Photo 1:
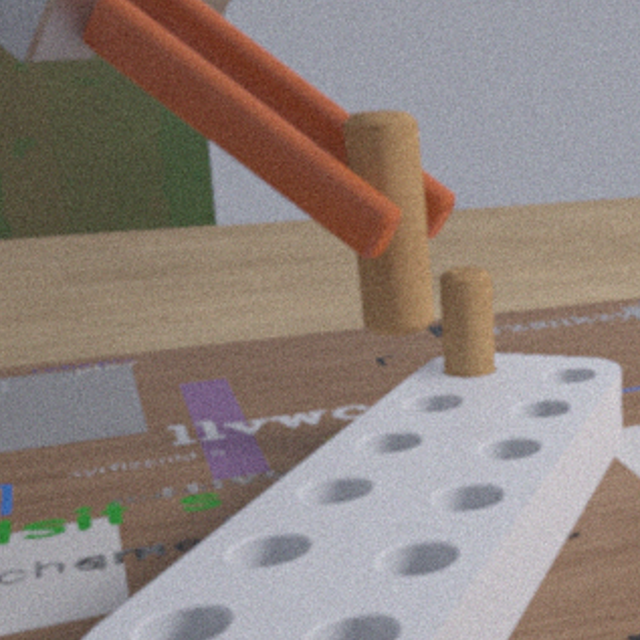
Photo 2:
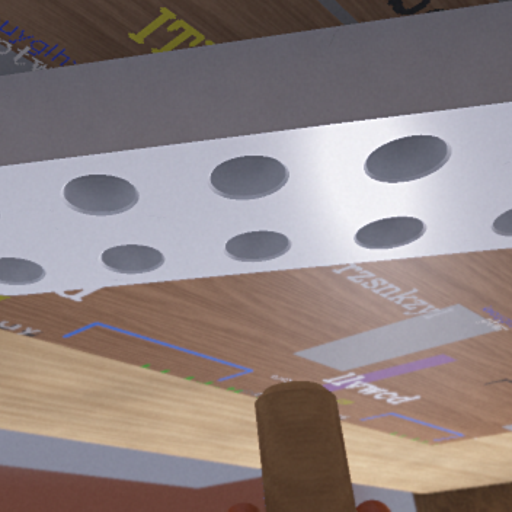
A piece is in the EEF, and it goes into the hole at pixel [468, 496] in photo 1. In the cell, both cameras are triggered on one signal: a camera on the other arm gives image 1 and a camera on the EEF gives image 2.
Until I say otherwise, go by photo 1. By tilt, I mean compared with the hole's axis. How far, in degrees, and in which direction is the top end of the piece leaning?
2° to the left
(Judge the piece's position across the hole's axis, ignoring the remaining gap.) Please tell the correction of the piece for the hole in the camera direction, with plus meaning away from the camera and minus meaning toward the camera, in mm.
-9 mm
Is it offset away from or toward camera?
Away
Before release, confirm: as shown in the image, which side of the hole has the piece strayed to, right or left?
Left
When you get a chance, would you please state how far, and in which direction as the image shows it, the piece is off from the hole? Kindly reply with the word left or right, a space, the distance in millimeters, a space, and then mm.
left 13 mm
